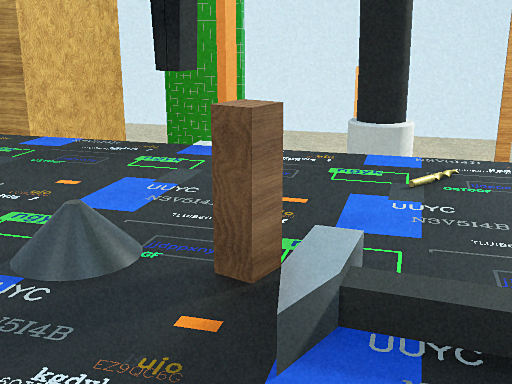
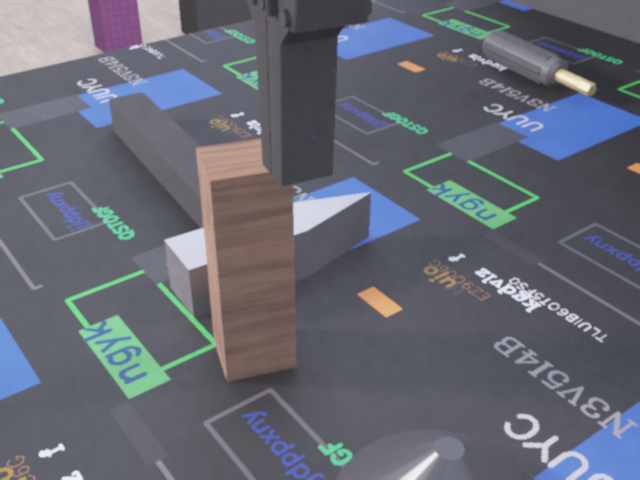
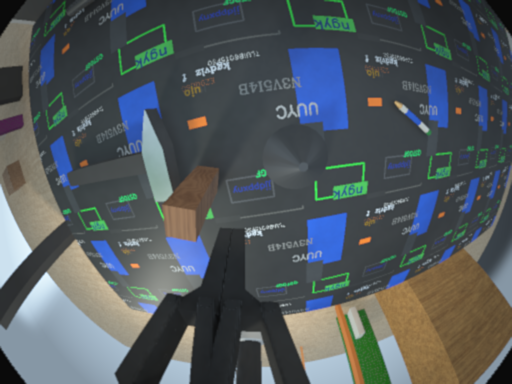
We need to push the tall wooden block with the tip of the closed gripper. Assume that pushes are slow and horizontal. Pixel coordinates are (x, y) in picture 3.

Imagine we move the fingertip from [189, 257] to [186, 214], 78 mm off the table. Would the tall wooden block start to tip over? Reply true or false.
true

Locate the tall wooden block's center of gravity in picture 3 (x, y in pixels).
[196, 196]
